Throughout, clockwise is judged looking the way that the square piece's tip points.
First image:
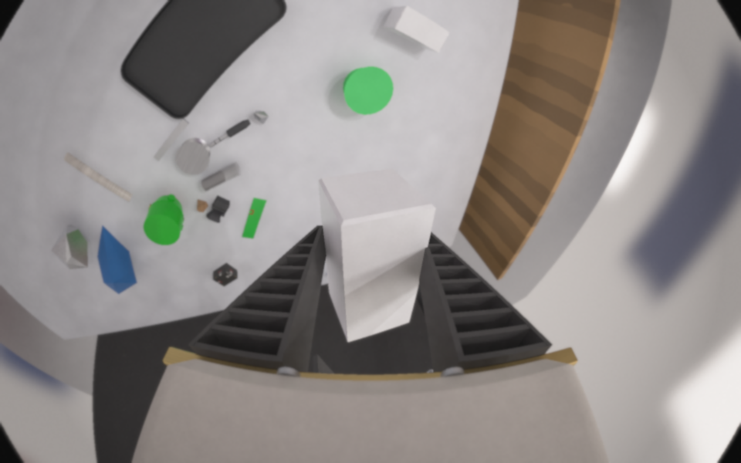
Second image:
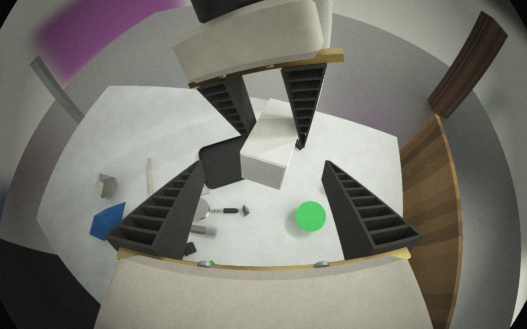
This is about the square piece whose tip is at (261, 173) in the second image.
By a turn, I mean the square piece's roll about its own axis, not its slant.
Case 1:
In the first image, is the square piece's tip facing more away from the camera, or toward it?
away
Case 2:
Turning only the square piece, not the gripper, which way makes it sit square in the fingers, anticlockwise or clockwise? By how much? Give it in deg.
22° clockwise
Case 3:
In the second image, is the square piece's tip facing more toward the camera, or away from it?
toward
